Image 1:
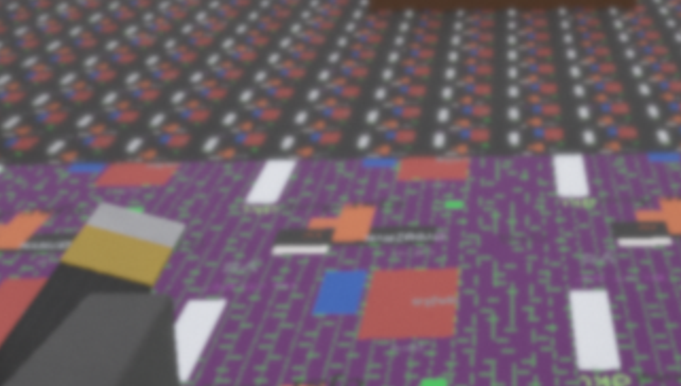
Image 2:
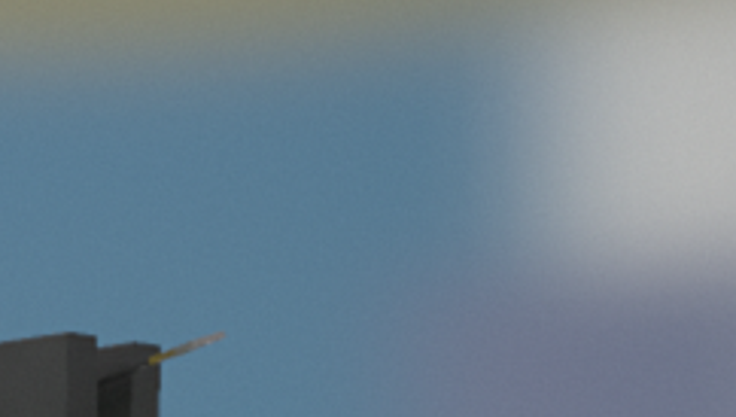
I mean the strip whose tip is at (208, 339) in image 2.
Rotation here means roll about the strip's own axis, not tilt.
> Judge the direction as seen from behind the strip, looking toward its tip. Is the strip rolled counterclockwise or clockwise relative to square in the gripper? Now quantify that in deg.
clockwise, 19 deg
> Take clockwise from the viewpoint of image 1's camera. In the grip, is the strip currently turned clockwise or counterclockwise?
clockwise
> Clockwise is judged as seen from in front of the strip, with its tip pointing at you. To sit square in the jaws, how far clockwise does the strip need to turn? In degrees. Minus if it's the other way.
19
